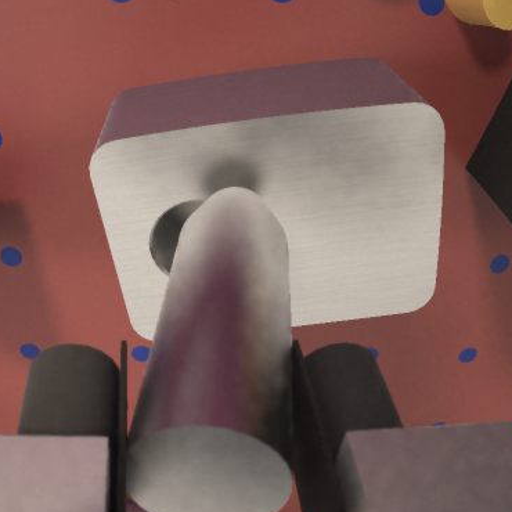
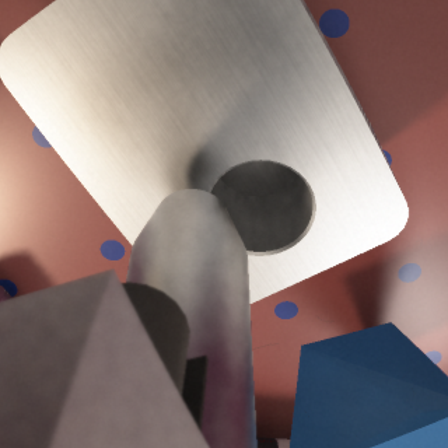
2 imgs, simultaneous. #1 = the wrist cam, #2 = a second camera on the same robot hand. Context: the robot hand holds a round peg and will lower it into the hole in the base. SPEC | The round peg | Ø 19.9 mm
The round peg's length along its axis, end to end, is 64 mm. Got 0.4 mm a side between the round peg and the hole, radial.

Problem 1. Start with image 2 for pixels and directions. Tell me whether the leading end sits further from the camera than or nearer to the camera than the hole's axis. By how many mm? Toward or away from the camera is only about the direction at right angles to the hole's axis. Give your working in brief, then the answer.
Image 2: leading end at [192, 219], hole at [260, 210]
Image 1: leading end at [235, 217], hole at [199, 244]
Let g be the gap along the axis, d the offset away from image 2's camera, and s the offset to the right in image 2
s ≈ -12.9 mm
In image 2 it looks 1.0 mm out along the axis: 0.51 g + 0.85 d + 0.09 s = 1.0
In image 1 it looks -5.2 mm out along the axis: 0.52 g - 0.37 d + 0.77 s = -5.2
Solving: g = 7.6 mm, d = -2.0 mm
Answer: Nearer, 2.0 mm
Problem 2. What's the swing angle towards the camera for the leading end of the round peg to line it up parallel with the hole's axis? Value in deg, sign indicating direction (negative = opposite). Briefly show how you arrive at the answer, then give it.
If it were straight, the round peg would be seen about 32° from end-on
It's seen about 38° from end-on
Its rear end leans 38 - 32 = 6° further from the camera, so its leading end points nearer to the camera
Answer: -6
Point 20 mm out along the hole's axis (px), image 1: [199, 299]
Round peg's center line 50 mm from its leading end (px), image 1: [216, 398]
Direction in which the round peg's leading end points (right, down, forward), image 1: [0.19, -0.60, 0.78]
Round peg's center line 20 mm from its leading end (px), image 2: [186, 296]
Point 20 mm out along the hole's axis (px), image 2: [263, 271]
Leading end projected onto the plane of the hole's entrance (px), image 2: [194, 198]
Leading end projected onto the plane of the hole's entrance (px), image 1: [233, 200]
